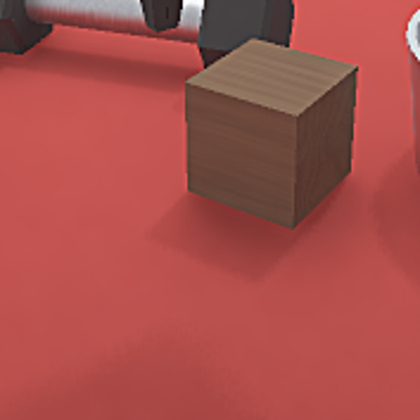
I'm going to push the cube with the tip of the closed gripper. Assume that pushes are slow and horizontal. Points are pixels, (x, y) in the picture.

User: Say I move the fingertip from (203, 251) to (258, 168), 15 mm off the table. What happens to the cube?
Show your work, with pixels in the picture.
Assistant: In the picture, it goes mostly up.
The center of mass is at (271, 129). Projected to the push's height, it's at (271, 148).
The push's line passes through the center of mass.
Pushing up, through the center of mass, slides it with almost no turn.
Answer: It slides along with almost no turn.
